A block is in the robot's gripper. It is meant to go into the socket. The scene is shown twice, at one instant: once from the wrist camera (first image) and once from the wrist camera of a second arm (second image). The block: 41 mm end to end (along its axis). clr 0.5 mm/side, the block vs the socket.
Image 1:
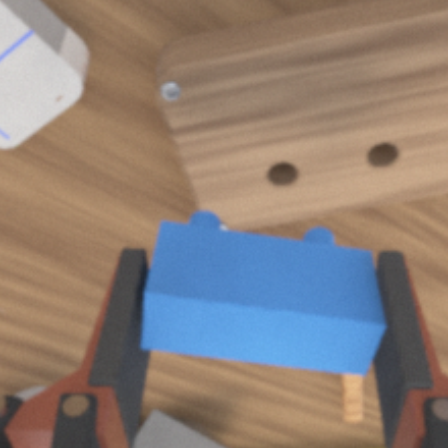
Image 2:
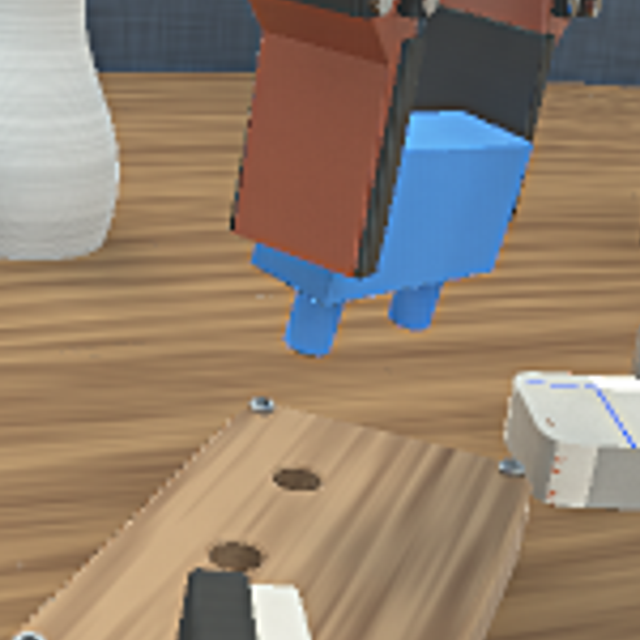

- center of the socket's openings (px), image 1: (332, 166)
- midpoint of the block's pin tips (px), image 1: (262, 230)
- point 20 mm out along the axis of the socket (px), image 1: (341, 209)
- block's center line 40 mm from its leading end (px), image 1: (261, 334)
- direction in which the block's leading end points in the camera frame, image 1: [0.00, -0.61, 0.79]
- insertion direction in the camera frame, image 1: [-0.06, -0.72, 0.69]
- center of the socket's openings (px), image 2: (268, 513)
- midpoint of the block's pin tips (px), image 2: (359, 333)
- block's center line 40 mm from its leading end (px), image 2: (418, 135)
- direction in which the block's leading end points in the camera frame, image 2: [-0.18, 0.85, 0.49]
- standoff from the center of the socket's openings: 29.5 mm
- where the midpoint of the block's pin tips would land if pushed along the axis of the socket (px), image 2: (342, 471)
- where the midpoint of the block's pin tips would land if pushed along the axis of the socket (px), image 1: (256, 163)

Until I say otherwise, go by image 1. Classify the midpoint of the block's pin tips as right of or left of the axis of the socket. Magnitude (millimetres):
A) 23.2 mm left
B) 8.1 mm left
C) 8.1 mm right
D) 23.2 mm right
A

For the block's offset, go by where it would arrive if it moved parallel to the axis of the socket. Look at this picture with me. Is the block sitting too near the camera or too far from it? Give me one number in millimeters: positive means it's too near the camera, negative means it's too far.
+6.0 mm

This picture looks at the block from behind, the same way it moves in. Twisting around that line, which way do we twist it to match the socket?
Counterclockwise.

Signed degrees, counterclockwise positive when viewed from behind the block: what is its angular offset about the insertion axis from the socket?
-21.5

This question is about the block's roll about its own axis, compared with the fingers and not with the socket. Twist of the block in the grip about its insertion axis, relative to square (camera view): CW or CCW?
CW

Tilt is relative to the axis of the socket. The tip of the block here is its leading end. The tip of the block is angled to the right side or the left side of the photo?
It is angled to the right side.

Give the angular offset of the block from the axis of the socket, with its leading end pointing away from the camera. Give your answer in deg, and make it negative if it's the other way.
9.3

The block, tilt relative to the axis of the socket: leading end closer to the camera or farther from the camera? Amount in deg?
farther, 9.3°
